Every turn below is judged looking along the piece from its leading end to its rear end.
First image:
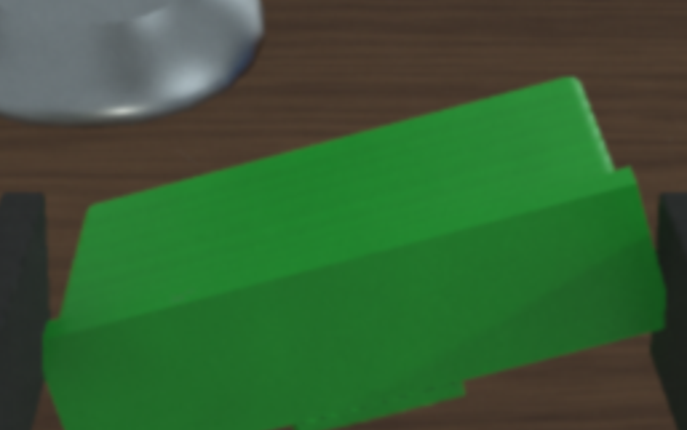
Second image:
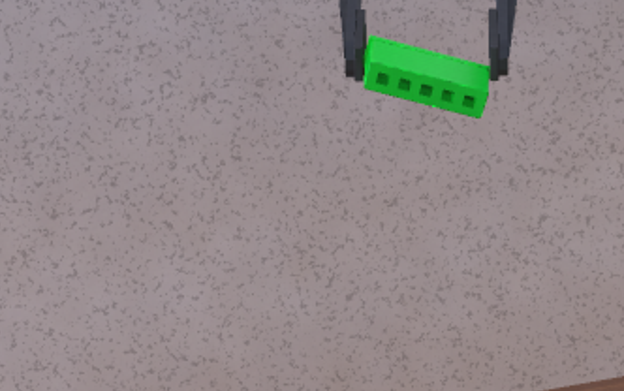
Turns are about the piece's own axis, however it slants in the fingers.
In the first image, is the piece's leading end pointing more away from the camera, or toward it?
away

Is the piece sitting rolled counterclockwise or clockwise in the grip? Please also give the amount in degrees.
clockwise, 16°

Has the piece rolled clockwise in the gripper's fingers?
yes
